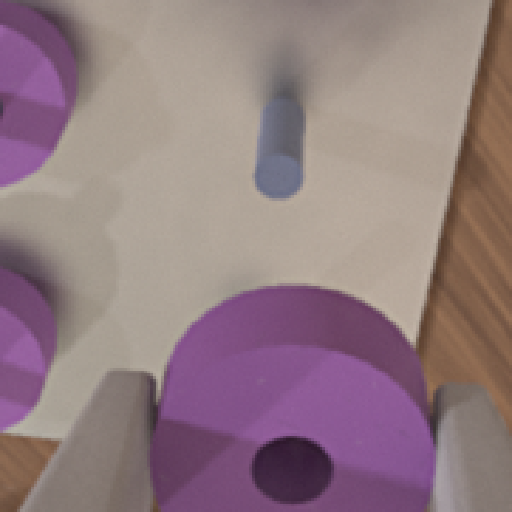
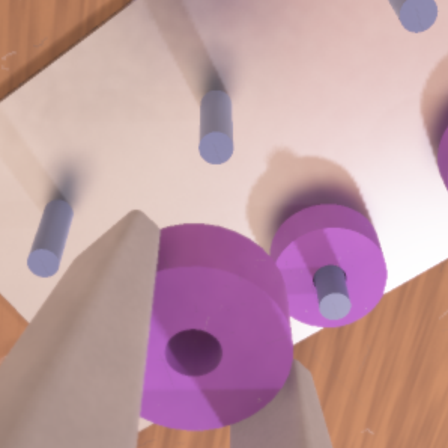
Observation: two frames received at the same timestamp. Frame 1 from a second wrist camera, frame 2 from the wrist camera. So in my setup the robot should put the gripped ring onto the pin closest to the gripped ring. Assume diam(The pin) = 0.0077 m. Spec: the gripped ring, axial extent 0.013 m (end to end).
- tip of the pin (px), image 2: [216, 148]
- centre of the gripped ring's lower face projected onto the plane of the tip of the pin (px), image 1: [301, 170]
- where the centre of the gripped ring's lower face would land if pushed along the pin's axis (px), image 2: [201, 140]
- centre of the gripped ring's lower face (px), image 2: [195, 304]
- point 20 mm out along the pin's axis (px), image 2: [216, 187]
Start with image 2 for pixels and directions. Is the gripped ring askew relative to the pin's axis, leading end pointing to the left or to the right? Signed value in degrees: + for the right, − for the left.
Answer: 0
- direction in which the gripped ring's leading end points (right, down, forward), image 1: [0.01, -0.55, 0.83]
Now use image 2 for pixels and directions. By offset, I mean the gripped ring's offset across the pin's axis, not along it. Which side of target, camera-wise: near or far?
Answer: Near.
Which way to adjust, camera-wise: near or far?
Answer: Far.
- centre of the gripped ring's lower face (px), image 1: [294, 401]
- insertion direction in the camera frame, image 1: [0.01, -0.55, 0.83]
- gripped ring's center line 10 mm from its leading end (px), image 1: [292, 452]
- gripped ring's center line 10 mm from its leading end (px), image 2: [194, 340]
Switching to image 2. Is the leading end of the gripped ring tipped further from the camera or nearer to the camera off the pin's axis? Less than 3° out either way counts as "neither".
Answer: neither
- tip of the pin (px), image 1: [278, 177]
